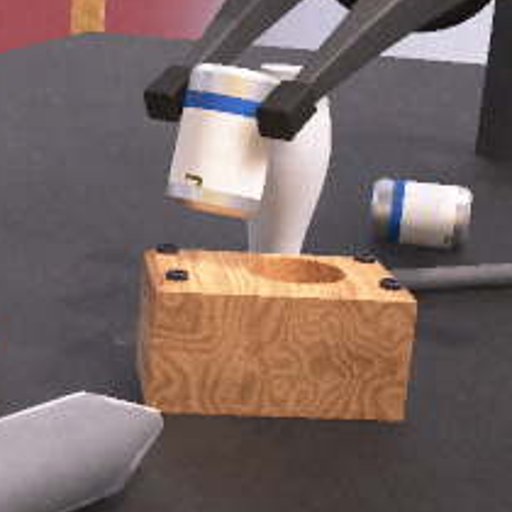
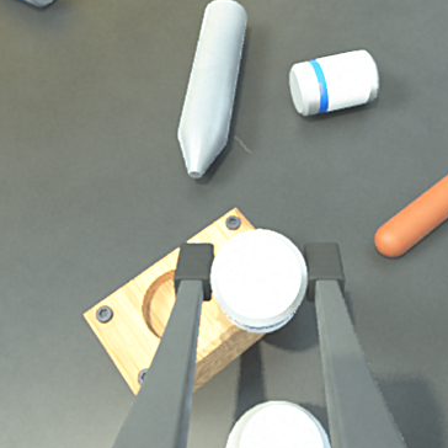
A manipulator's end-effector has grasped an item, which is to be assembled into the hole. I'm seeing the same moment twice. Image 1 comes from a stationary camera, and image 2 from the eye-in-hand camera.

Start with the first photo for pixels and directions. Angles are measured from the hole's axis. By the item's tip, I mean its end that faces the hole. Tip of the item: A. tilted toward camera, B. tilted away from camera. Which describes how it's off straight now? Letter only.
A
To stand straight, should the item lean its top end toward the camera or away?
toward
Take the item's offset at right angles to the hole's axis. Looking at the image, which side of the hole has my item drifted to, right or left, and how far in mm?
Left, 23.3 mm
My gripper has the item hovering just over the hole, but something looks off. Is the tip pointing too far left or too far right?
Too far left.
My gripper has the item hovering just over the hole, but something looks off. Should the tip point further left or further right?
Further right.
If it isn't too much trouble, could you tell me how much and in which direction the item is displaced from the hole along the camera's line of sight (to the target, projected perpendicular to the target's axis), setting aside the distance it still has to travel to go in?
12.6 mm away from the camera
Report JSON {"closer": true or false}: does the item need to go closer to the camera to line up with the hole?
{"closer": true}
